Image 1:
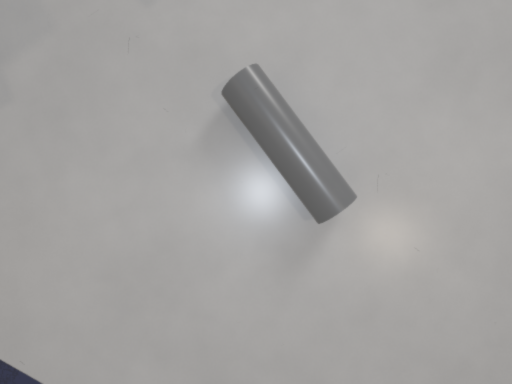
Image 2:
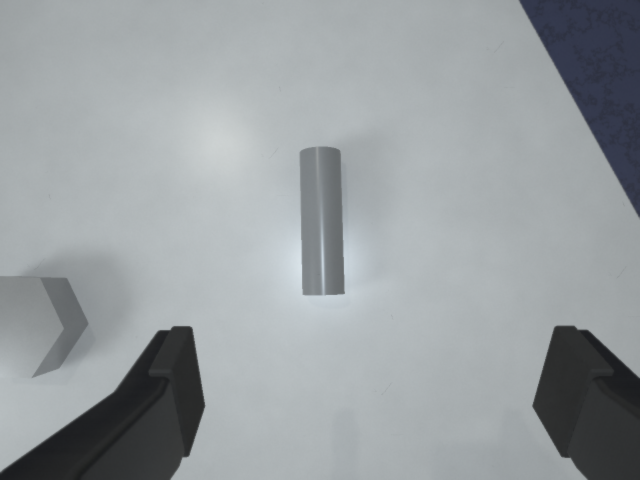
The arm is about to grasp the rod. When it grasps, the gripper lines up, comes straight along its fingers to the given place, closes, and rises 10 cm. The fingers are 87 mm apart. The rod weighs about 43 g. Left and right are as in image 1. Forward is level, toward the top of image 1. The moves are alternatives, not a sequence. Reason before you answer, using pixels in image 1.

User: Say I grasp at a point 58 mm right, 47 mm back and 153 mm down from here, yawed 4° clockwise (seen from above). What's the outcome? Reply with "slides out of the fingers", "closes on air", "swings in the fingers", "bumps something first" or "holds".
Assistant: Open fingertips: [247, 200] and [381, 118]
Their height above the table: 13 mm
Way in: clear.
The fingers overlap it by 22 mm from their tips.
Width at the pads: 27 mm
Once gripped, the pads press on it about 5° from head-on.
Weight: about 43 g
Center of mass: [288, 144]
The pads can hold that.
Answer: holds

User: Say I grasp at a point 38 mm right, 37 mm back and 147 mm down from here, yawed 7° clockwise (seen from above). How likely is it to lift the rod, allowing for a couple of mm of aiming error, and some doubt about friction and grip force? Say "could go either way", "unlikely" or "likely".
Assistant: Open fingertips: [207, 178] and [350, 100]
Their height above the table: 19 mm
Way in: clear.
The fingers overlap it by 15 mm from their tips.
Width at the pads: 26 mm
Once gripped, the pads press on it about 15° from head-on.
Weight: about 43 g
Center of mass: [288, 144]
The pads can hold that.
Answer: likely

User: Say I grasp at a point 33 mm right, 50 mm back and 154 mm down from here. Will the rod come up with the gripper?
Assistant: Open fingertips: [206, 209] and [334, 119]
Their height above the table: 12 mm
Way in: clear.
The fingers overlap it by 23 mm from their tips.
Width at the pads: 25 mm
Once gripped, the pads press on it head-on.
Weight: about 43 g
Center of mass: [288, 144]
The pads can hold that.
Answer: Yes
